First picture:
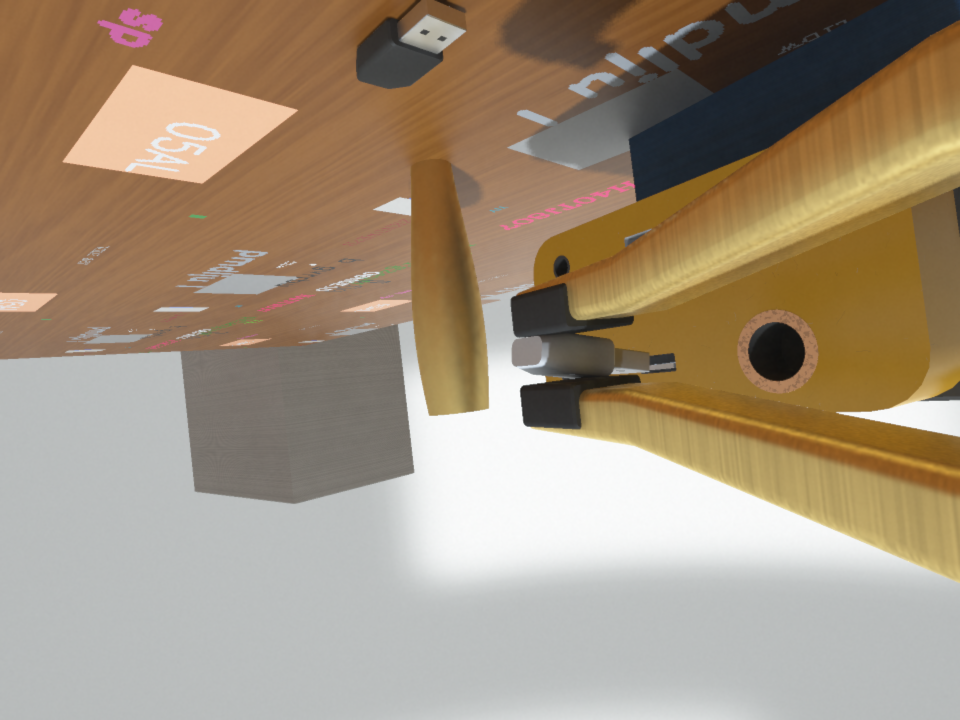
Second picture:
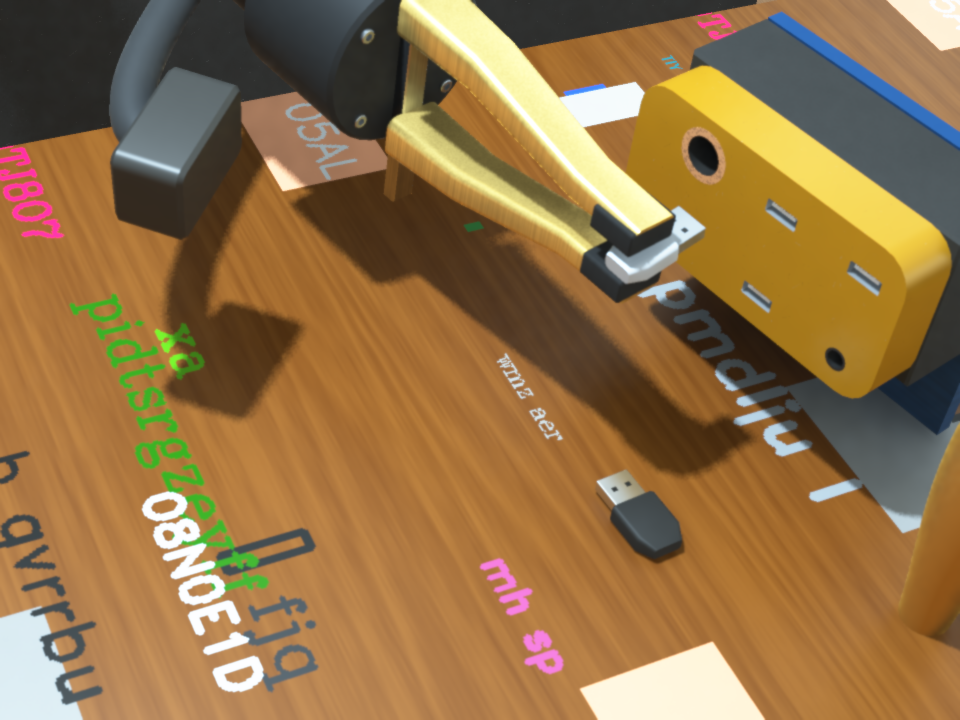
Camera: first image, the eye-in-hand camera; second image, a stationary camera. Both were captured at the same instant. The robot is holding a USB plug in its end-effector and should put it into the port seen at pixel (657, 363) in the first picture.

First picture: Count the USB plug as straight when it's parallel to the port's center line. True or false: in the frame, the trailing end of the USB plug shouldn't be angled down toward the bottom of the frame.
False
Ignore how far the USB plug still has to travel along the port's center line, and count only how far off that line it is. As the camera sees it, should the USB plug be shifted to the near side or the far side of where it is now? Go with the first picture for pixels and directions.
the far side
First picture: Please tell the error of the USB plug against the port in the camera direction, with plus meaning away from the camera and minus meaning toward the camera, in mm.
-13.9 mm
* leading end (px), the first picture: (630, 363)
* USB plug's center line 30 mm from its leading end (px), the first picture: (528, 351)
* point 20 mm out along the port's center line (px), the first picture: (604, 370)
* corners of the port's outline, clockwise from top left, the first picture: (638, 357), (674, 352), (676, 371), (641, 374)
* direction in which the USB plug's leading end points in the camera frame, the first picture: [0.84, 0.08, 0.54]
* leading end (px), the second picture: (691, 221)
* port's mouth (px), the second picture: (781, 215)
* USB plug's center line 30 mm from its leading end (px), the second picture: (618, 268)
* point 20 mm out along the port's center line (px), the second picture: (736, 237)
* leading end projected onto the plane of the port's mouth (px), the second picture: (748, 193)
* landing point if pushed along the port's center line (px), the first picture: (699, 355)
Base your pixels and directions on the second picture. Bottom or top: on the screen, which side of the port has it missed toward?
top
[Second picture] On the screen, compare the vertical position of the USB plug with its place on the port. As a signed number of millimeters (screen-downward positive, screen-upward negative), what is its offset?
-10.6 mm
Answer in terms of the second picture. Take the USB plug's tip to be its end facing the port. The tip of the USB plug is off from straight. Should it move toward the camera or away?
away
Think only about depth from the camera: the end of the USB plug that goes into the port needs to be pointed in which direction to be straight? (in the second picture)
Away from the camera
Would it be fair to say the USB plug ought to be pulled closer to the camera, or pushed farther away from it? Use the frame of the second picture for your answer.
pulled
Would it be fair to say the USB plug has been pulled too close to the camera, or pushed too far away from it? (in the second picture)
pushed
